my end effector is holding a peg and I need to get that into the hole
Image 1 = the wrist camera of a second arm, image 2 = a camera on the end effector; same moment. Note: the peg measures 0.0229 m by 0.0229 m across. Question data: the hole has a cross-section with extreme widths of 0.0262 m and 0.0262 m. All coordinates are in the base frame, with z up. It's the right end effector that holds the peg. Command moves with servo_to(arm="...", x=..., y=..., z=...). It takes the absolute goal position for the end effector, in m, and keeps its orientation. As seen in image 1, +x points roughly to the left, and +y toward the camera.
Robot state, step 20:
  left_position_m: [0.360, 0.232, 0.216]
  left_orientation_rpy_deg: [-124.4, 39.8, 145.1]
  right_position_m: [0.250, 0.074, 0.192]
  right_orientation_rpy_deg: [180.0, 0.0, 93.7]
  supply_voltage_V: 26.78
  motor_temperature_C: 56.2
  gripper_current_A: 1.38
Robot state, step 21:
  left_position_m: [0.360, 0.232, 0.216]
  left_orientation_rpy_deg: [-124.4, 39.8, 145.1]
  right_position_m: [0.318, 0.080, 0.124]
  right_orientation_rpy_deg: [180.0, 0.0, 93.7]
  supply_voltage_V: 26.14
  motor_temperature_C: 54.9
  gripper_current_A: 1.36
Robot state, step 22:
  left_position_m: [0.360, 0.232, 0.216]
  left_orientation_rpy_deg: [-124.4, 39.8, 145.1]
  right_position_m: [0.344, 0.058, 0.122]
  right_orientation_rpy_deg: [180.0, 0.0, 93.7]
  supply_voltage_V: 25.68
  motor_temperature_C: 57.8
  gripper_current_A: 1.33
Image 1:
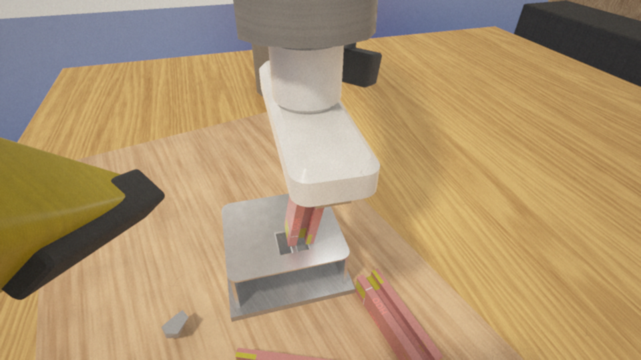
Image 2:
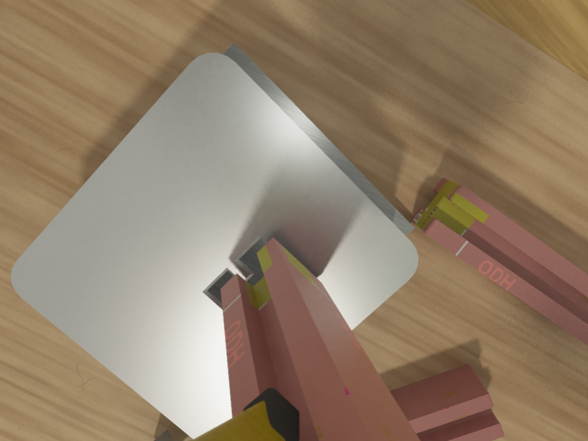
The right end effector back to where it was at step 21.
servo_to(arm="right", x=0.318, y=0.080, z=0.124)
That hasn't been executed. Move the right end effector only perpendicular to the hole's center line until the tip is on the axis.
servo_to(arm="right", x=0.350, y=0.059, z=0.122)
